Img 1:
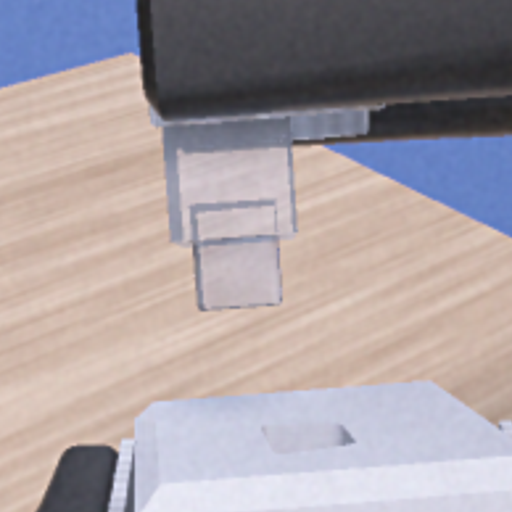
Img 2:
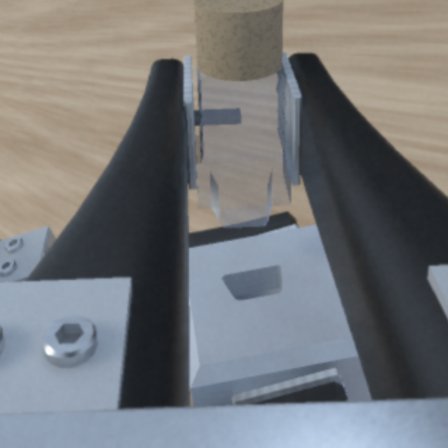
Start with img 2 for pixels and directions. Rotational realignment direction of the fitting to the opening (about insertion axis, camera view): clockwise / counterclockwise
counterclockwise

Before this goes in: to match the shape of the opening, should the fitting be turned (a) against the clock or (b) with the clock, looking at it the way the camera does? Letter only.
a

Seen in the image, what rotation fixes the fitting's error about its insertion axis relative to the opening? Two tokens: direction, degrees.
anticlockwise 6

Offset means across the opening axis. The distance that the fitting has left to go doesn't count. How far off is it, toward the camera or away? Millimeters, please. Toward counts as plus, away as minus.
-5 mm

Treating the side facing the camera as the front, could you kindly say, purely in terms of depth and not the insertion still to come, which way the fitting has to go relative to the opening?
Toward the front

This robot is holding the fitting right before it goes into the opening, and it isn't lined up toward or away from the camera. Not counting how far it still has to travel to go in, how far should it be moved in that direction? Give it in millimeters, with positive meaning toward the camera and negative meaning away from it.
+5 mm

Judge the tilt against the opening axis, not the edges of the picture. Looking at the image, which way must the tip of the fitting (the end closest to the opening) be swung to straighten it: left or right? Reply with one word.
right

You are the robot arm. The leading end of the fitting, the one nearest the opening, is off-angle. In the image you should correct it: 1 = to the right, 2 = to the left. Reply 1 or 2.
1

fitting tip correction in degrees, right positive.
5

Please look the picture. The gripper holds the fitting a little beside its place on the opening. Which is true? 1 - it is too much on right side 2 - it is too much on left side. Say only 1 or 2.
2
